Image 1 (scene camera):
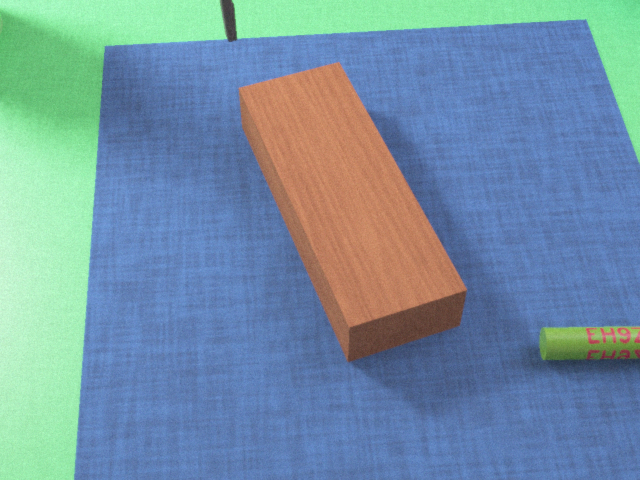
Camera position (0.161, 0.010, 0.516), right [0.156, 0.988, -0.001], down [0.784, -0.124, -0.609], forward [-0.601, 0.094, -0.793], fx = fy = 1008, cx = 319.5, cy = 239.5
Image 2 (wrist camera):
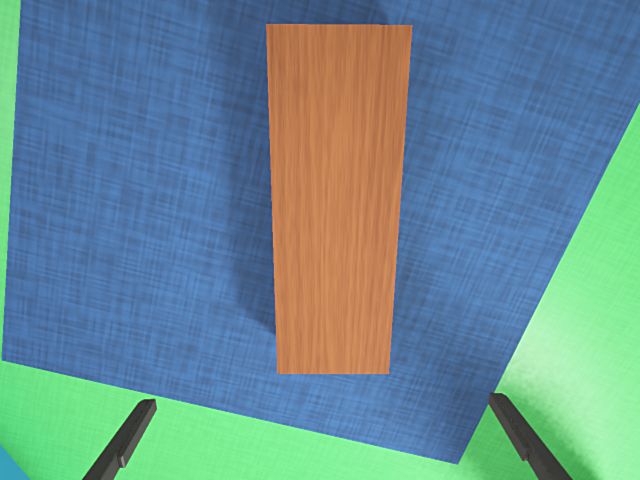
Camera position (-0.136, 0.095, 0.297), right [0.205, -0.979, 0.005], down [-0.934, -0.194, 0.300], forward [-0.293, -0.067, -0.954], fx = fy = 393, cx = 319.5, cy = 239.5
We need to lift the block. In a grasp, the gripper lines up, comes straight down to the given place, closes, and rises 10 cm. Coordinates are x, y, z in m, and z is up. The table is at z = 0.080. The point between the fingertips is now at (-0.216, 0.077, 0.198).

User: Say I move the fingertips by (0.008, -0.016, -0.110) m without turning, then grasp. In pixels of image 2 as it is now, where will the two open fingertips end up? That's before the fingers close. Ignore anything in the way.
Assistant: (262, 260) and (440, 257)

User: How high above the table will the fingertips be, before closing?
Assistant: 0.007 m

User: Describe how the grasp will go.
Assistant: It's held firmly, and lifts cleanly.
